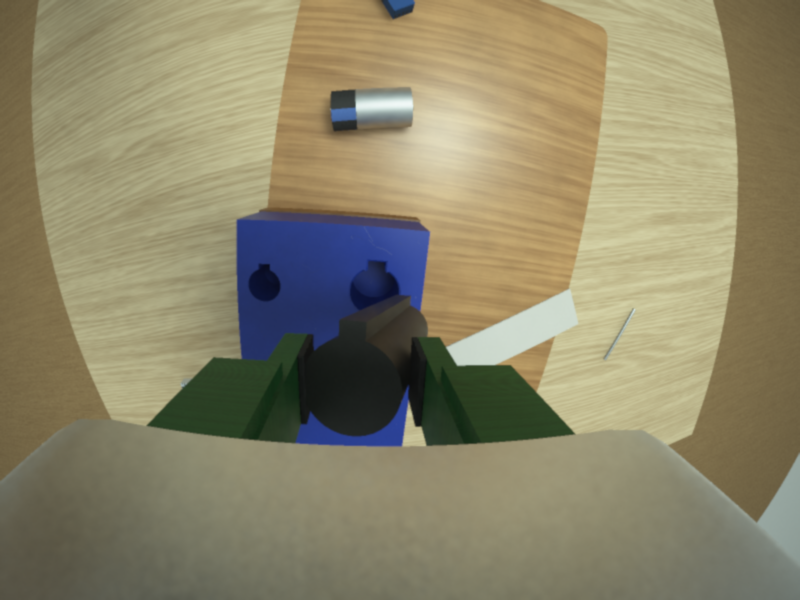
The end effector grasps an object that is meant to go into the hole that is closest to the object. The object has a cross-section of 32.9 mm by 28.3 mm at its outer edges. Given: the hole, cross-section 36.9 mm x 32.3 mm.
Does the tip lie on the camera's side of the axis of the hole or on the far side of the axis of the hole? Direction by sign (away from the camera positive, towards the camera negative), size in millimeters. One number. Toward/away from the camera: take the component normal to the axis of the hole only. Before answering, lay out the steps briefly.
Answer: Tip at (401,330), hole at (374,292)
Gap along the axis ≈ 49.3 mm
Pushed straight in, it lands at (395,300)
Its miss has a component of 10.6 px away from the camera
Scale that way ≈ 1.45 px/mm
Offset = 10.6 / 1.45 = 7.3 mm
Answer: 7.3
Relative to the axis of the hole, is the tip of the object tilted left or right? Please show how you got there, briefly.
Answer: Tip at (401,330)
50 mm back along its center line: (384,350)
If it were straight, that would be at (411,378)
The difference has a component of 23.6 px left
At about 2.48 px/mm, that's 23.6 / 2.48 = 9.5 mm
Its rear end leans asin(9.5 / 50) = 11° that way, so its tip points right
Answer: Right
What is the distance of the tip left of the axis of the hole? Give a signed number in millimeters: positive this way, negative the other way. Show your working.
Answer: Tip at (401,330), hole at (374,292)
Gap along the axis ≈ 49.3 mm
Pushed straight in, it lands at (395,300)
Its miss has a component of 19.5 px right
Scale that way ≈ 1.53 px/mm
Offset = 19.5 / 1.53 = 12.7 mm
Answer: -12.7
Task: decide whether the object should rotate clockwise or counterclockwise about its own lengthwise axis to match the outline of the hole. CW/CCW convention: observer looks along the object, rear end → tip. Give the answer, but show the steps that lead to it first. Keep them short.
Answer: Across its tip, its midline runs from (375,327) to (427,332)
Matched to the hole, that would run from (375,326) to (427,333)
So it's rolled about 2° counterclockwise
Answer: Clockwise
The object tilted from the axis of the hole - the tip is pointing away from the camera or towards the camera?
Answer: Away
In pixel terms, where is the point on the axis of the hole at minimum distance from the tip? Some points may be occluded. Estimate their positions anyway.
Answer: (375,320)
